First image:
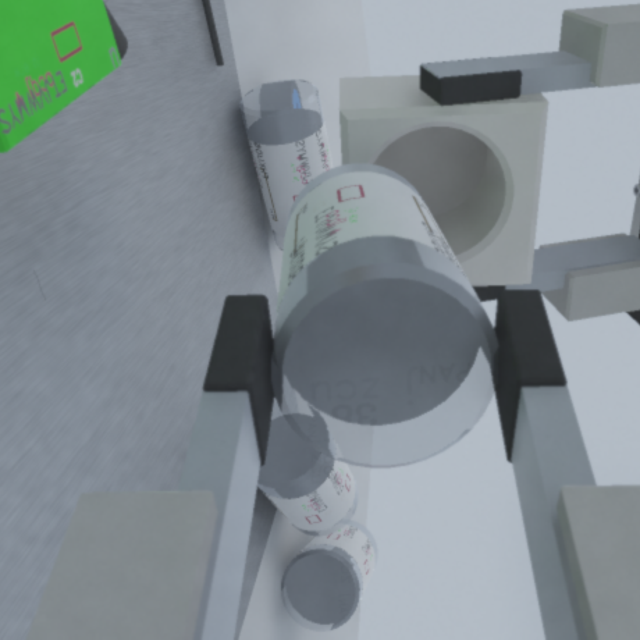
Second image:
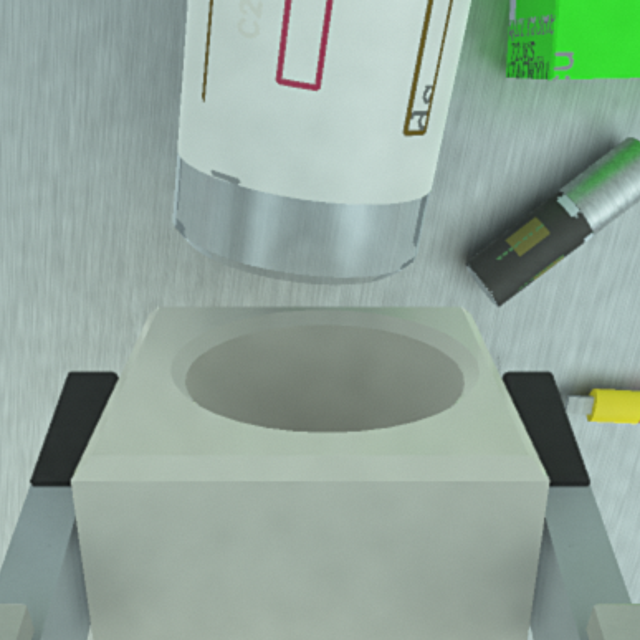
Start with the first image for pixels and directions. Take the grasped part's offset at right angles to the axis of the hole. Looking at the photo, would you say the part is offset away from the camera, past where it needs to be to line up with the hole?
Yes

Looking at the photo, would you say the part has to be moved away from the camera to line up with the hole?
No

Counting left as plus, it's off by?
23.6 mm

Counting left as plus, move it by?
-23.6 mm

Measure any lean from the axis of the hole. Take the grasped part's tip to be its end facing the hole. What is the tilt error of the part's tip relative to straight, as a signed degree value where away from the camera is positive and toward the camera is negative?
+8°

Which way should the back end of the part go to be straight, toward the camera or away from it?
Away from the camera, by 8°.

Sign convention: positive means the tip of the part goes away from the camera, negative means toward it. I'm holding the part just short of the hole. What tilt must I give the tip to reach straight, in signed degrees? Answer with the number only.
-8

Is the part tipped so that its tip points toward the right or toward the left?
Its tip points toward the left.

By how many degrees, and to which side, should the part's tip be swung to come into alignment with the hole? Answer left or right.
4 degrees, right

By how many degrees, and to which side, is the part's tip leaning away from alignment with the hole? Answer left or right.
4 degrees, left
